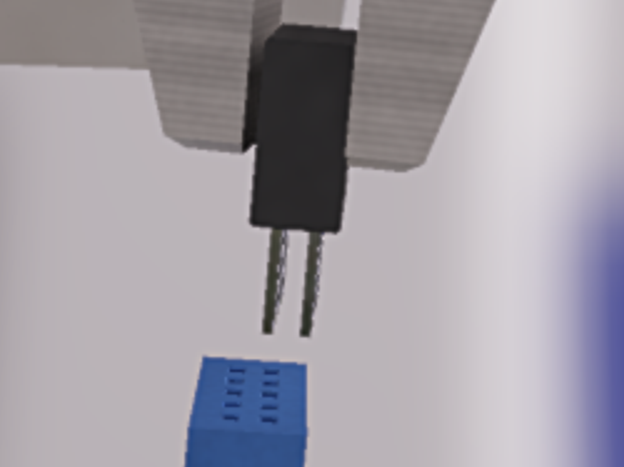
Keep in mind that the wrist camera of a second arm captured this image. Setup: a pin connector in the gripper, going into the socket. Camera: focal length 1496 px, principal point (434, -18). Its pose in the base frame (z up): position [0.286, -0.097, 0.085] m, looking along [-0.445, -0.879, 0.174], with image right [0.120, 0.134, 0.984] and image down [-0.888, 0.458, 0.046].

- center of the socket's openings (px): (251, 393)
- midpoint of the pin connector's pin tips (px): (291, 314)
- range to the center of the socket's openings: 11.1 cm
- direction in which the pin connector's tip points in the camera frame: [-0.09, 0.99, 0.04]
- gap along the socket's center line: 6.0 mm
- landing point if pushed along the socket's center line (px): (283, 397)
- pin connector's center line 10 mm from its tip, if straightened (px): (304, 173)
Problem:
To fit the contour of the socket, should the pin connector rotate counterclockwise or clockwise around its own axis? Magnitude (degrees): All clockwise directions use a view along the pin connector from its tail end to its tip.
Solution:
3° counterclockwise
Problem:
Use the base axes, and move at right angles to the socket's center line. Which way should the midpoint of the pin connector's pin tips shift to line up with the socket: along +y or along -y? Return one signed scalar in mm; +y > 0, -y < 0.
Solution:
-0.7
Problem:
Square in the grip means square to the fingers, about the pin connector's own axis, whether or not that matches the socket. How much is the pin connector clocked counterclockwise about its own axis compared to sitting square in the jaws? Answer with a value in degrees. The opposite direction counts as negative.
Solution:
5
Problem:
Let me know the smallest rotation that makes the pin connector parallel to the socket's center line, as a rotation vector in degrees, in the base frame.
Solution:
[0, 0, 0]
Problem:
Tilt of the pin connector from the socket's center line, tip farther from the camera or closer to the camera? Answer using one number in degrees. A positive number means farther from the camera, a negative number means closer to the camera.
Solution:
0
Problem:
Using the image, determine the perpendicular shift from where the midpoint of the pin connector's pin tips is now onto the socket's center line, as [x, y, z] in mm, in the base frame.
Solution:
[-0.2, -0.7, -2.2]
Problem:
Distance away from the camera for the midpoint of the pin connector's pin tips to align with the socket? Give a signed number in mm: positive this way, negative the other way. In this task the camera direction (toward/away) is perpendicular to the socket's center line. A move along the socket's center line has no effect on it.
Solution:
0.5
